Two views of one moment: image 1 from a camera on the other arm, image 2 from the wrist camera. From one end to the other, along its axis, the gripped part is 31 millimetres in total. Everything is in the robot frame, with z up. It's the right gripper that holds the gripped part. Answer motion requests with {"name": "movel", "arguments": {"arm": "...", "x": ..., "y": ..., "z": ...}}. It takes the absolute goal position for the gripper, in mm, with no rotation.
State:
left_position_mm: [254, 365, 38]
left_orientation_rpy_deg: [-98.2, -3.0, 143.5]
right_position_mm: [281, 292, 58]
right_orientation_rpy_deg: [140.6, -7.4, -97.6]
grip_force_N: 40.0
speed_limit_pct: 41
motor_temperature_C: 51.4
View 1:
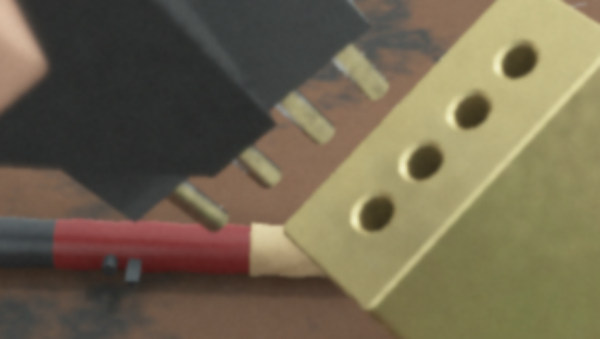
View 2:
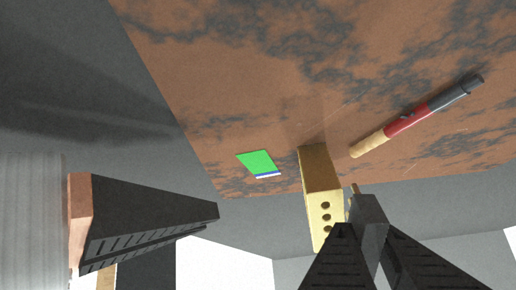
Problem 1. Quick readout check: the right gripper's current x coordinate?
281 mm
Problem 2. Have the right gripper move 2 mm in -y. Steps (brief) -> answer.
Now at [281, 292, 58]
Move by [0, -2, 0]
x: 281 + 0 = 281
y: 292 - 2 = 290
z: 58 + 0 = 58
Final answer: {"name": "movel", "arguments": {"arm": "right", "x": 281, "y": 290, "z": 58}}
